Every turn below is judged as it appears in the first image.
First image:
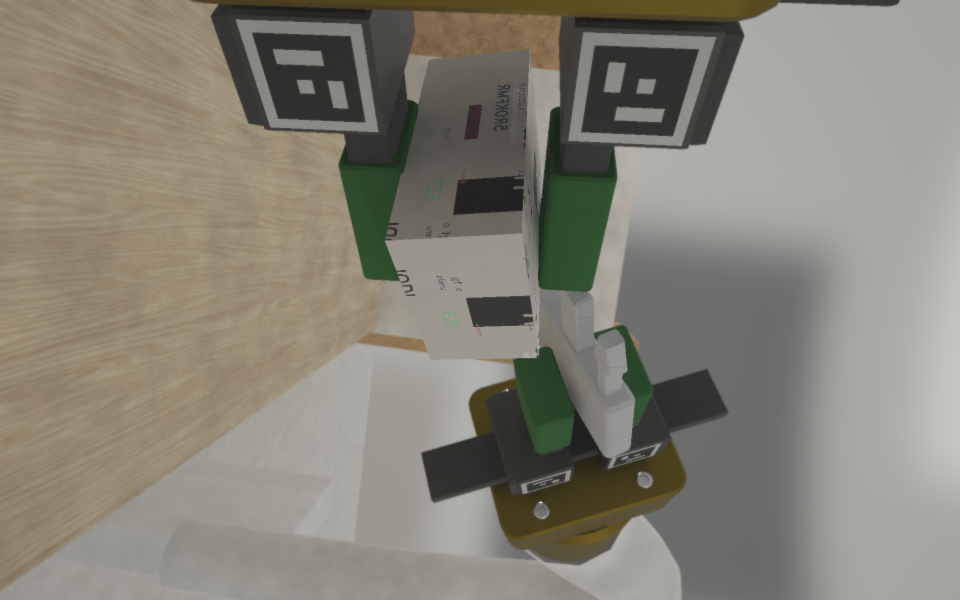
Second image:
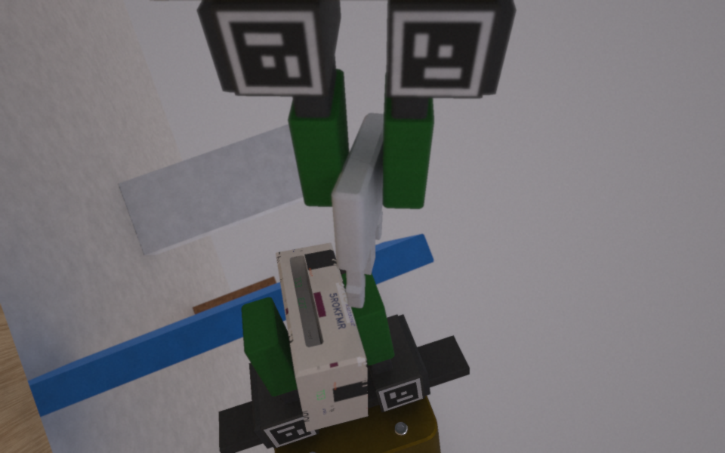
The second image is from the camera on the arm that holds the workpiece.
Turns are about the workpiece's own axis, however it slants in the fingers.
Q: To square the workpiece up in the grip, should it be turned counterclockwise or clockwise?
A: Clockwise
